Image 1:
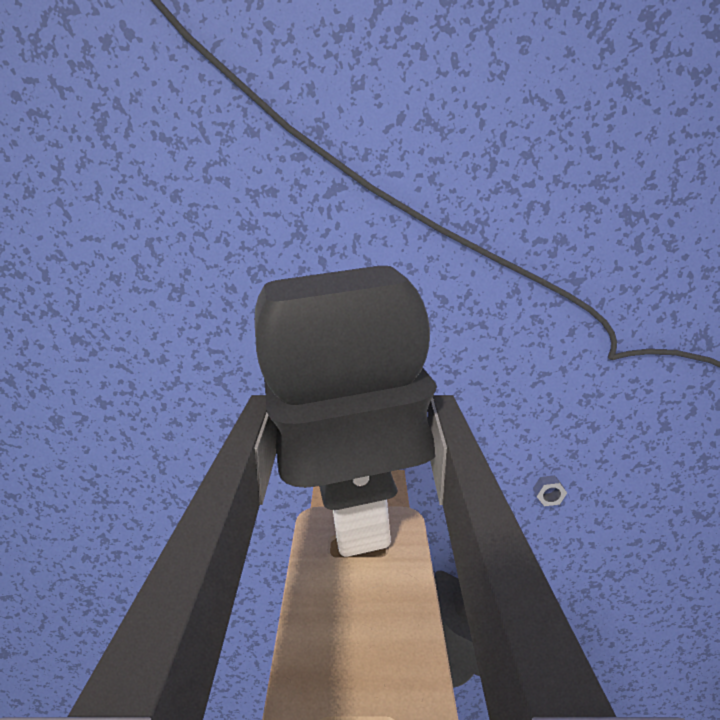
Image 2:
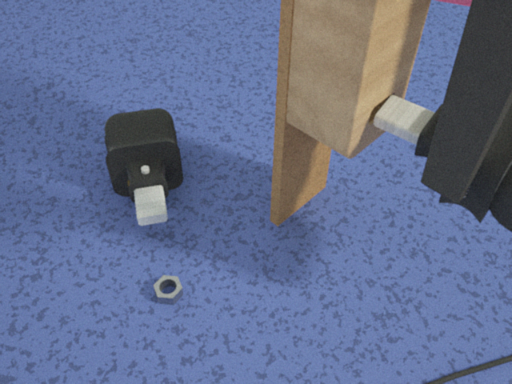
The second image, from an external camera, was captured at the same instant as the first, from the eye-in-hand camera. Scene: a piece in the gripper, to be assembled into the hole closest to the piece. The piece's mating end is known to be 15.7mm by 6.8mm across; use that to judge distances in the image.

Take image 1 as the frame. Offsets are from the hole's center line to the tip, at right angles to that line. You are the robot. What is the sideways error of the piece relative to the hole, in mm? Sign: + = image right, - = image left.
+1.9 mm

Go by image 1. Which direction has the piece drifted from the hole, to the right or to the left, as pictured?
It has drifted to the right.

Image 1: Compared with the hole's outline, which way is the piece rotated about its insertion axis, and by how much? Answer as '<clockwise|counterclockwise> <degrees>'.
counterclockwise 11.8

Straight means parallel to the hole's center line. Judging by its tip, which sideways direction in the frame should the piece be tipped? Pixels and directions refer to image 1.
Left

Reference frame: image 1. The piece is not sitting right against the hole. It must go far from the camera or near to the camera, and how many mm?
Far from the camera, by 1.3 mm.

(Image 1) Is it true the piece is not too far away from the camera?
Yes

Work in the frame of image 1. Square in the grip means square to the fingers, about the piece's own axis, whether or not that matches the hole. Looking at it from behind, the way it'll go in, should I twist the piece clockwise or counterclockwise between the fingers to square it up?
clockwise
